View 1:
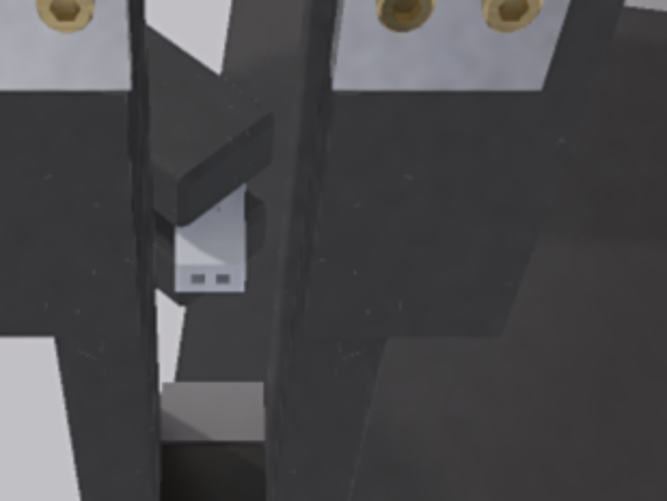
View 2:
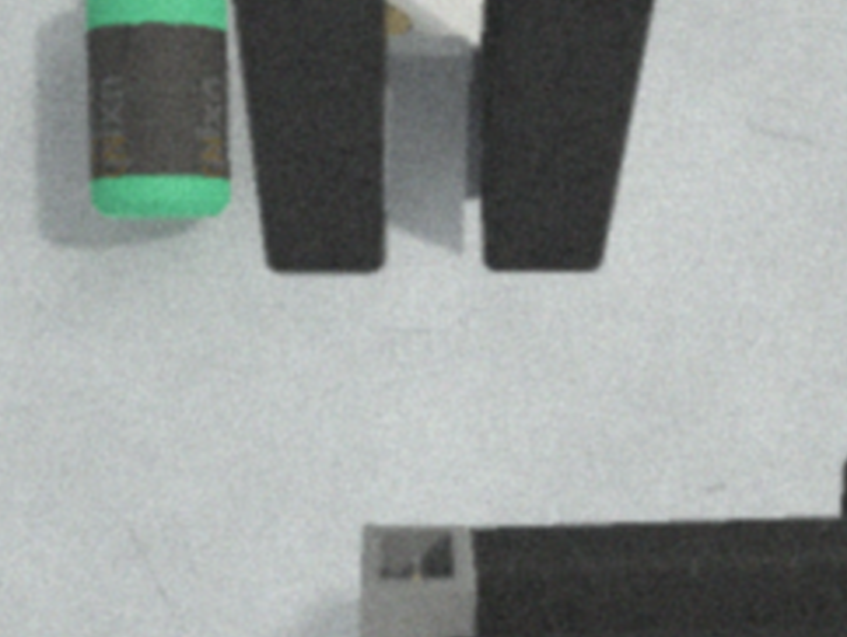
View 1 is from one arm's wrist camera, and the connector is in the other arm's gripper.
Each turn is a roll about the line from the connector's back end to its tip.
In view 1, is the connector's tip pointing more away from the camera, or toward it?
Toward
